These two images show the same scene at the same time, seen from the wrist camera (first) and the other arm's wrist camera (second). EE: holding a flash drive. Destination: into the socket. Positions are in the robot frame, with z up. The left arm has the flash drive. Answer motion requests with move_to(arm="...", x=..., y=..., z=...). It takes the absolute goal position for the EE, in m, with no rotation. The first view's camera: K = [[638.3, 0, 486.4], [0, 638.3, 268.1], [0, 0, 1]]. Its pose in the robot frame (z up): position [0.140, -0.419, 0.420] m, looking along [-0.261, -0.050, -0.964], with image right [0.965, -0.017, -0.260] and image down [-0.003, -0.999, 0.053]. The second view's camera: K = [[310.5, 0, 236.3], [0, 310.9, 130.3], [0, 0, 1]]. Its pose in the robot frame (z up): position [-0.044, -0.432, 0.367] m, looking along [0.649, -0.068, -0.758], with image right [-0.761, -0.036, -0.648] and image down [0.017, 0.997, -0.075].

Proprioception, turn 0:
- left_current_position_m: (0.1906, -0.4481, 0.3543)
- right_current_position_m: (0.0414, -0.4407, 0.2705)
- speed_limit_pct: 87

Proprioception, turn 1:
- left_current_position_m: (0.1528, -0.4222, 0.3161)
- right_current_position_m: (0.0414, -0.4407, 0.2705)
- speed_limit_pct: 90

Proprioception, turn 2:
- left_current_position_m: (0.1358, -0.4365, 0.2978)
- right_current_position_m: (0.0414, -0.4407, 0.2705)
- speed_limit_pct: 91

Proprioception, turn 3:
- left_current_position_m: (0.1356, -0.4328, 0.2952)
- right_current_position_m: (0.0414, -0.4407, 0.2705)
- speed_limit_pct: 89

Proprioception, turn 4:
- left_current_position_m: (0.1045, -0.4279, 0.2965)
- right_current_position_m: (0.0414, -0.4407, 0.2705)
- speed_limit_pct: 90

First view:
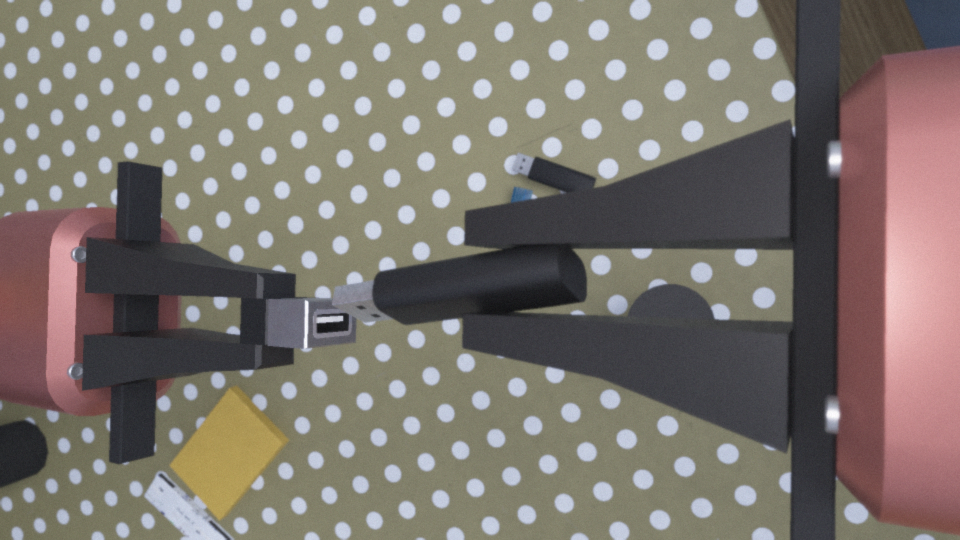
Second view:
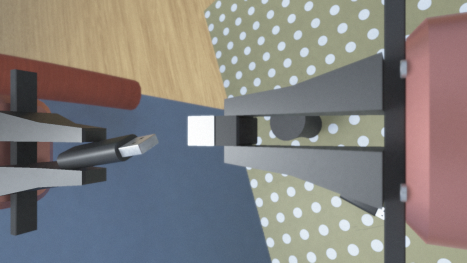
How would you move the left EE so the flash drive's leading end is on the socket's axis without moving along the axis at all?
move_to(arm="left", x=0.1075, y=-0.4345, z=0.2833)
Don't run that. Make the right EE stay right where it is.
move_to(arm="right", x=0.0414, y=-0.4407, z=0.2705)
